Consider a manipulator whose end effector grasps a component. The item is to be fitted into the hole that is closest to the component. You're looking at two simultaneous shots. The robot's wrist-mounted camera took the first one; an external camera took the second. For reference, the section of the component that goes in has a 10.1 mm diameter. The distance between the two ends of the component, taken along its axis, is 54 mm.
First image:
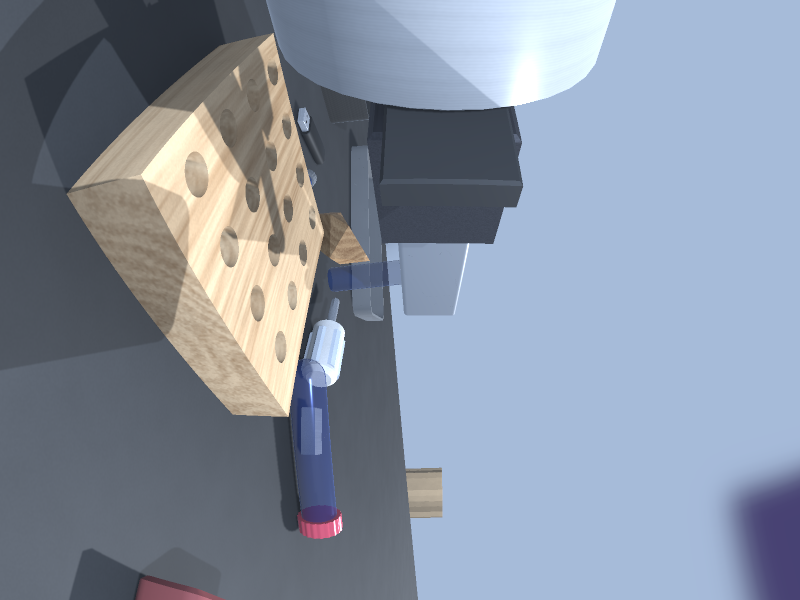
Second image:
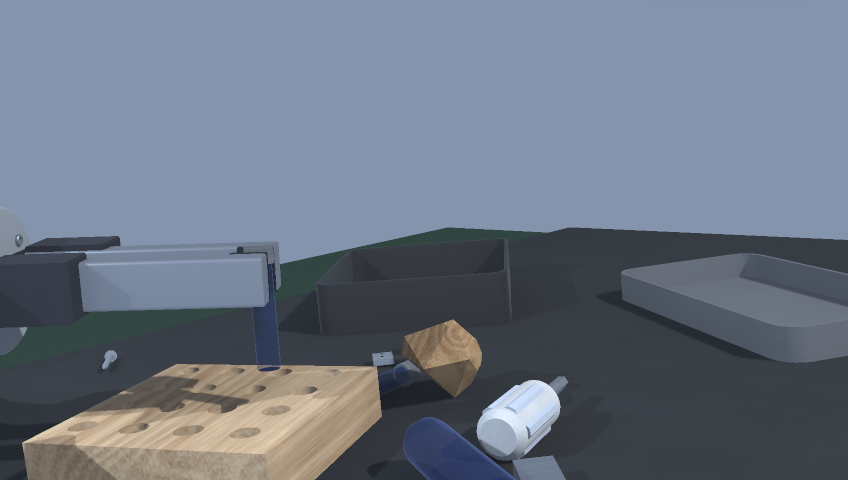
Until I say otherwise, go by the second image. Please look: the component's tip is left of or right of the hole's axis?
left

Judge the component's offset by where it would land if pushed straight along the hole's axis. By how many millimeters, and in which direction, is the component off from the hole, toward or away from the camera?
5.6 mm away from the camera

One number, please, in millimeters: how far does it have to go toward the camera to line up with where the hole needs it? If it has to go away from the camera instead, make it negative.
+5.6 mm

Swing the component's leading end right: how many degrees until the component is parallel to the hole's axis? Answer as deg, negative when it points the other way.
1

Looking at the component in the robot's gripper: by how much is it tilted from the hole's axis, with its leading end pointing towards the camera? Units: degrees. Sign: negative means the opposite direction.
4

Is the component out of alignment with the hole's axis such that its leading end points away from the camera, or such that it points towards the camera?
towards
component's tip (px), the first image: (330, 280)
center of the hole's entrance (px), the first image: (292, 295)
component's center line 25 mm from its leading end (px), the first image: (389, 273)
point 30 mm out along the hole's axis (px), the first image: (361, 291)
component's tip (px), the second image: (269, 369)
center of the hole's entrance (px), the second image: (276, 410)
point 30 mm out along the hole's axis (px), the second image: (268, 342)
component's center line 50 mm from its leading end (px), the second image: (258, 253)
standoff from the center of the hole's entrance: 16.8 mm
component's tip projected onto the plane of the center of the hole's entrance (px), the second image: (273, 406)
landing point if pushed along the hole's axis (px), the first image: (292, 282)
